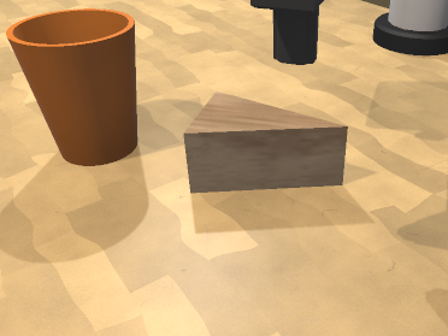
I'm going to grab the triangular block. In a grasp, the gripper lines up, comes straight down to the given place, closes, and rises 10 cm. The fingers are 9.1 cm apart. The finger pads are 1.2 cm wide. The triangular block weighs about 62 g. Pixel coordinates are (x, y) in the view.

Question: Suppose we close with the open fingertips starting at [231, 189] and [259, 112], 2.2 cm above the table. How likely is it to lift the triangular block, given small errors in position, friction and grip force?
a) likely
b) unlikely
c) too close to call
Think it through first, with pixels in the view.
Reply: Way in: clear.
The fingers overlap it by 1.9 cm from their tips.
Width at the pads: 4.2 cm
Once gripped, the pads press on it about 20° from head-on.
Weight: about 62 g
Center of mass: [249, 145], 0.1 cm horizontally from the middle of where it's gripped
The pads can hold that.
Answer: a
